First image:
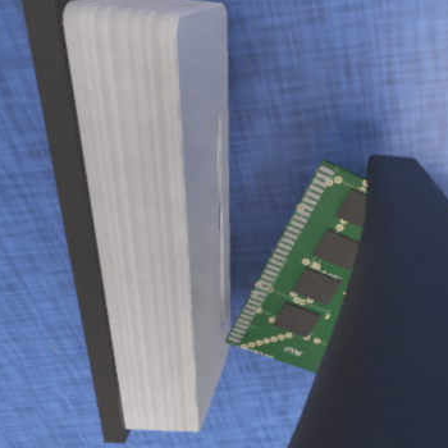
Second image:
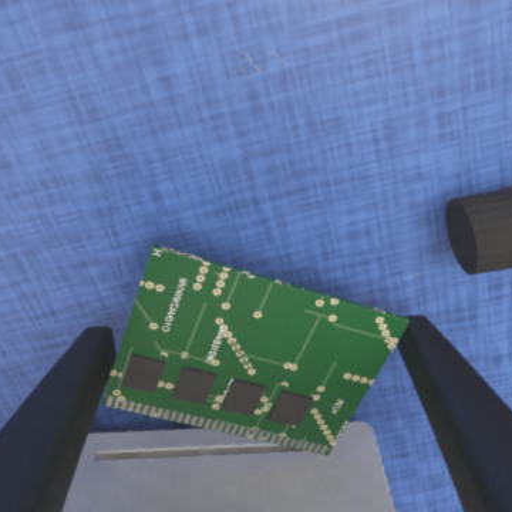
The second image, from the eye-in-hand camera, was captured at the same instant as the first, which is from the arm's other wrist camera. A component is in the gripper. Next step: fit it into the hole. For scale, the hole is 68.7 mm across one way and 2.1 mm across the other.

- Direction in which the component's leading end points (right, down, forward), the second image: [-0.35, 0.87, 0.35]
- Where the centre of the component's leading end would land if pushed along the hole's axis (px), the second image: (221, 463)
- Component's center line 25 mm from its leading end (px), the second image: (248, 367)
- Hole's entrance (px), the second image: (208, 450)
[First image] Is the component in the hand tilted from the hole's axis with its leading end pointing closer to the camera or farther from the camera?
Closer
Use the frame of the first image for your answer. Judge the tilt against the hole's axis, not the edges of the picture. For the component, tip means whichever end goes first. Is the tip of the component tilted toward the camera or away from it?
toward
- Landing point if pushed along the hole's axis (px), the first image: (216, 254)
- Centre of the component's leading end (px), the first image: (269, 258)
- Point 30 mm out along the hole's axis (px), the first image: (328, 240)
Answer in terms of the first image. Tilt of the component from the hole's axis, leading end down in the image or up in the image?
Up
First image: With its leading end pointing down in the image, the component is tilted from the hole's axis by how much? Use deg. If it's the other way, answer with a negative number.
-17
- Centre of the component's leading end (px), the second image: (219, 429)
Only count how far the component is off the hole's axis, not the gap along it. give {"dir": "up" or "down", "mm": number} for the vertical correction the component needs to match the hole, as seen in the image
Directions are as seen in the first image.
{"dir": "up", "mm": 5.9}
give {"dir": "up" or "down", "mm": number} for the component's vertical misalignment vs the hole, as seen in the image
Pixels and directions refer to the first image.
{"dir": "down", "mm": 5.9}
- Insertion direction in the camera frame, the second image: [0.01, 0.92, 0.38]
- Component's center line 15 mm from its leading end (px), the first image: (318, 277)
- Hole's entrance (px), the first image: (221, 232)
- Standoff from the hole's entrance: 14.3 mm
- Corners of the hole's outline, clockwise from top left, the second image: (99, 452), (316, 442), (317, 448), (97, 458)
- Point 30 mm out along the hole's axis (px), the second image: (202, 377)
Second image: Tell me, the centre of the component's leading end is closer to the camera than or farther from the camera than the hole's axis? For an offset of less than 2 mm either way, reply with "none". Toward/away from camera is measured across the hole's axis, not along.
Closer
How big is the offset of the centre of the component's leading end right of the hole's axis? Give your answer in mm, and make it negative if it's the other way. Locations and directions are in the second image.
3.6
